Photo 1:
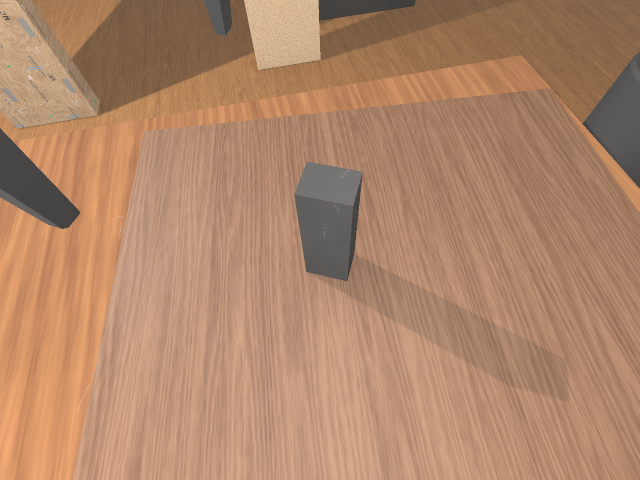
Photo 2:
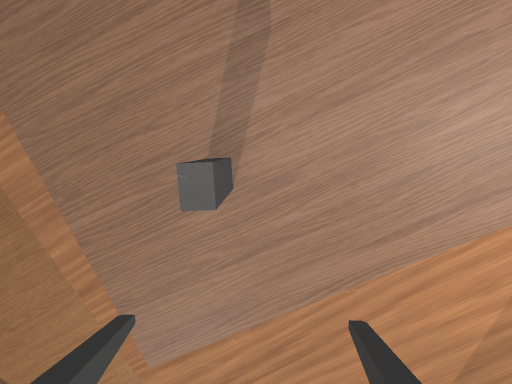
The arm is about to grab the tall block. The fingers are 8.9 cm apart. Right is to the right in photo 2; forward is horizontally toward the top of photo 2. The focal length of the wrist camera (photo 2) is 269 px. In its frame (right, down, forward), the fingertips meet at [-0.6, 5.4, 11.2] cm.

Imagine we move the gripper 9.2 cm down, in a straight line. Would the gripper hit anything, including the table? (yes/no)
no

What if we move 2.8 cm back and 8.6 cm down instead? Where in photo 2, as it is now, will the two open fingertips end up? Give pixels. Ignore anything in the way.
[192, 281] and [311, 284]

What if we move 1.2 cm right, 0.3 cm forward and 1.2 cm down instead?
[173, 297] and [367, 301]

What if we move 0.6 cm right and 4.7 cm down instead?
[183, 269] and [334, 272]

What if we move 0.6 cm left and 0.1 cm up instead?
[120, 319] and [334, 324]
